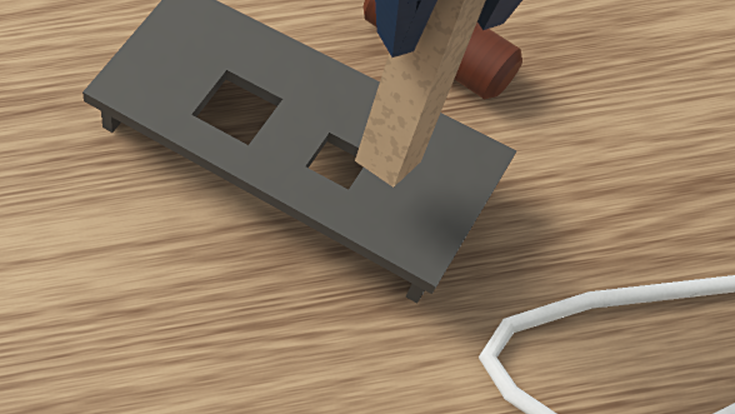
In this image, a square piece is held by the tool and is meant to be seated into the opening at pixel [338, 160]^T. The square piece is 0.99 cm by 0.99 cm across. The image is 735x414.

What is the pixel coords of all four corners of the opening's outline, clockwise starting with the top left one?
(329, 132), (372, 154), (348, 189), (305, 166)
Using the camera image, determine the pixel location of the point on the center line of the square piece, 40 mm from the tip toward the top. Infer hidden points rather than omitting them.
(441, 13)
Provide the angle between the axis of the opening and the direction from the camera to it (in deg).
34°
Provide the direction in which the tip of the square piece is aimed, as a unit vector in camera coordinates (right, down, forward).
[-0.06, 0.58, 0.81]
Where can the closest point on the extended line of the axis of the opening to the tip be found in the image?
(348, 123)
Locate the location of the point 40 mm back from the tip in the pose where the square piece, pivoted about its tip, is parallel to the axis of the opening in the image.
(432, 36)
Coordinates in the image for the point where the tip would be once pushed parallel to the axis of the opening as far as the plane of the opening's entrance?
(375, 197)
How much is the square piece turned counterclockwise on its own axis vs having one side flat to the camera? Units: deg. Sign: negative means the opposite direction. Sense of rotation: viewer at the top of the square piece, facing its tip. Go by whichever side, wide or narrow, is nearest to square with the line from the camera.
-21
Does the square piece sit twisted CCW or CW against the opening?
It sits twisted 10° CW.
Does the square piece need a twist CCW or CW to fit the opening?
It needs a 10° twist CCW.
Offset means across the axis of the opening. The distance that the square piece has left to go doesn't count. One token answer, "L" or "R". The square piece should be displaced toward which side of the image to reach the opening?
L
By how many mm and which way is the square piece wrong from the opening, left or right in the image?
10.1 mm right
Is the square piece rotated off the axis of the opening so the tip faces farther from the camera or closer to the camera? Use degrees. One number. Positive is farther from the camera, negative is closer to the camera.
-9
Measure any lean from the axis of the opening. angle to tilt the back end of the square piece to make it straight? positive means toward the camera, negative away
+9°
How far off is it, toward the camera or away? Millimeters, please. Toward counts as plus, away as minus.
+6.6 mm
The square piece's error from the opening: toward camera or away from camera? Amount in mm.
Toward camera, 6.6 mm.
